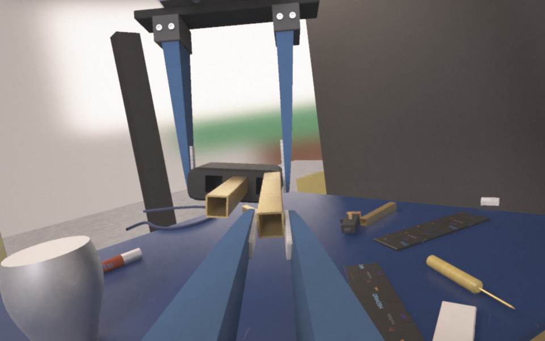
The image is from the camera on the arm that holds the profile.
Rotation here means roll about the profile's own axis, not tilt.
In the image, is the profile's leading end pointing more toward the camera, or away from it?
Away
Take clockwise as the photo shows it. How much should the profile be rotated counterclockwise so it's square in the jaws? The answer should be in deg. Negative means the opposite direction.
-6.0
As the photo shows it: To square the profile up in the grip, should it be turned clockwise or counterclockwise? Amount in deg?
Clockwise, 6.0°
